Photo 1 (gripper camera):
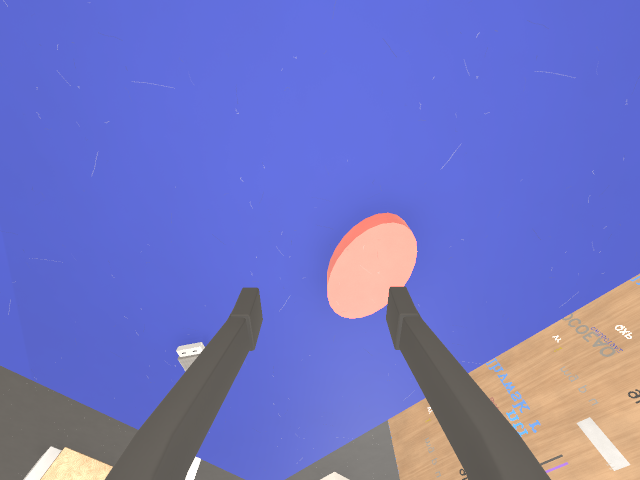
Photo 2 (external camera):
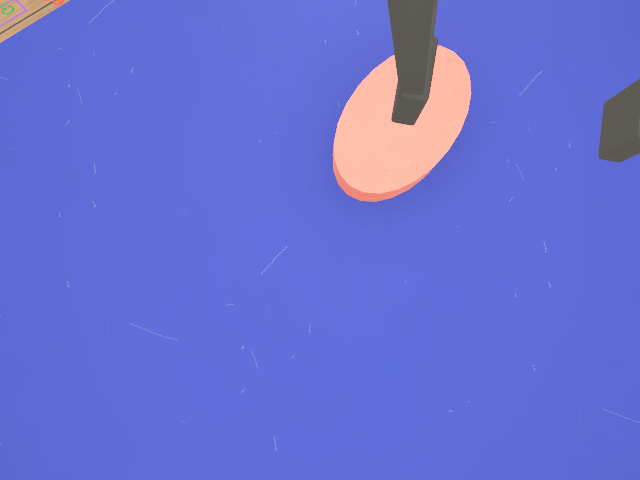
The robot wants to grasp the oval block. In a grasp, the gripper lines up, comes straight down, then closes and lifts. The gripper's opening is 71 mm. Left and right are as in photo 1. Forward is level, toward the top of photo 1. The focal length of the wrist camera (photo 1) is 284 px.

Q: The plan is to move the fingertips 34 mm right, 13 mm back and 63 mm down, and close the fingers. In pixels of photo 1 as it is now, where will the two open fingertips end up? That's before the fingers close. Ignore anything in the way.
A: (321, 266) and (412, 265)

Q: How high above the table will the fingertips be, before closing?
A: 6 mm

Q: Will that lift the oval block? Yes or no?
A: Yes

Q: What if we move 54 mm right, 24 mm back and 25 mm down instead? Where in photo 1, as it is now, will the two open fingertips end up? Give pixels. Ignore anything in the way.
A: (350, 309) and (456, 309)

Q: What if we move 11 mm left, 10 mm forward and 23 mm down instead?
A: (248, 267) and (363, 266)

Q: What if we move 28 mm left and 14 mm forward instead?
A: (207, 283) and (337, 282)
